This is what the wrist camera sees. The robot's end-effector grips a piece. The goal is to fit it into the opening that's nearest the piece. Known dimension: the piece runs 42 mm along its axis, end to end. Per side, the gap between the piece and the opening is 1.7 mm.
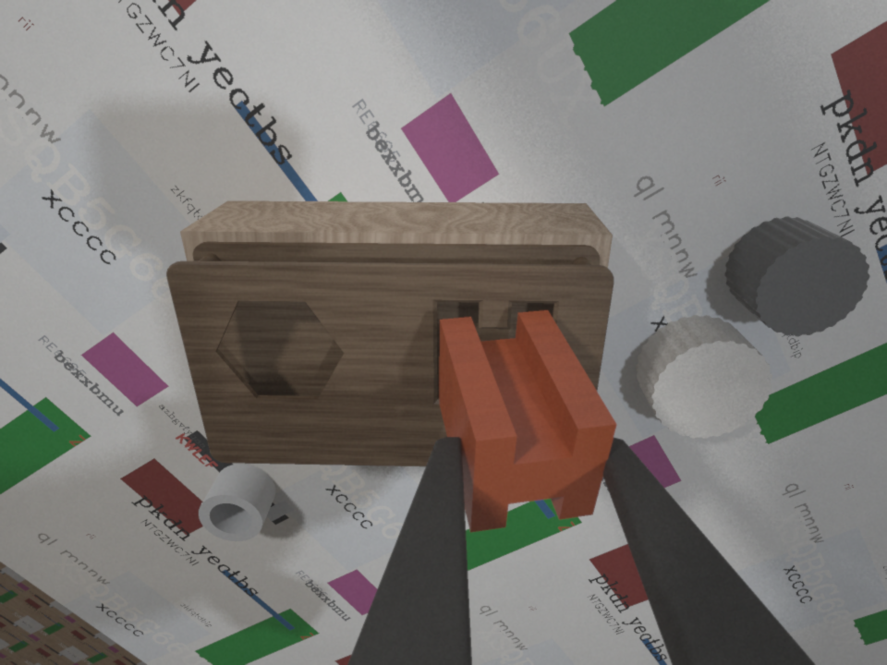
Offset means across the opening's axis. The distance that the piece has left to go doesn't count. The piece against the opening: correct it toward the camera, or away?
away
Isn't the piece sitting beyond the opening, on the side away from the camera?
No
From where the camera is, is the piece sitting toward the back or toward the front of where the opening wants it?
front
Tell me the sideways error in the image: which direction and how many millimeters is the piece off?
Left, 0.6 mm
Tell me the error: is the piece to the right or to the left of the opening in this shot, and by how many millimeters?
To the left, 0.6 millimeters
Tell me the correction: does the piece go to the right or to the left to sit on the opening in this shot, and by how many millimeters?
To the right, 0.6 millimeters
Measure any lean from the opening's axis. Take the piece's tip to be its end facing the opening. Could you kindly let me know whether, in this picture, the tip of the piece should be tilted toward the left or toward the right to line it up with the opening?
The tip should be tilted toward the right.
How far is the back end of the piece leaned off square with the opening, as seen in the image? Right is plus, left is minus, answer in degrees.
10°
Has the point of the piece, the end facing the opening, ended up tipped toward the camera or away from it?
Toward the camera
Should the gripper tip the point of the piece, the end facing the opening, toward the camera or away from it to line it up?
Away from it
